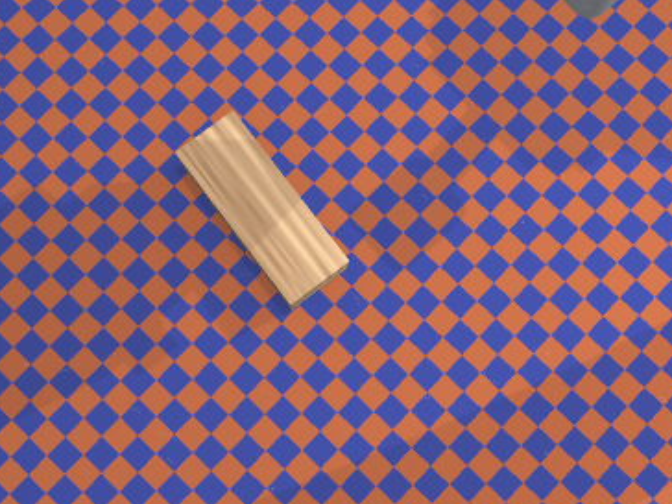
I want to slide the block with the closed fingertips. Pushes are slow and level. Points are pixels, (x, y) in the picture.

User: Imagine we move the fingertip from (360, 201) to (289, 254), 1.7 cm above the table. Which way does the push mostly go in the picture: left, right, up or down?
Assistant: left

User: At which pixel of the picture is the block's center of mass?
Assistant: (262, 211)

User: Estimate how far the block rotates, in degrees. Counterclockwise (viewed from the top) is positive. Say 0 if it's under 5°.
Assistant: -31
